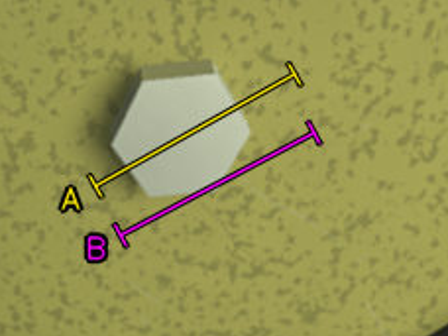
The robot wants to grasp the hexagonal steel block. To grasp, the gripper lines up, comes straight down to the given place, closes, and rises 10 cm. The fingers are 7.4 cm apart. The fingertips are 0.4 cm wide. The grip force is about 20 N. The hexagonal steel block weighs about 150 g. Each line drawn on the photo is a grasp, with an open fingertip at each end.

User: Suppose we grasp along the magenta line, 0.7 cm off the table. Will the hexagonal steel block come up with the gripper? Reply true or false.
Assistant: false
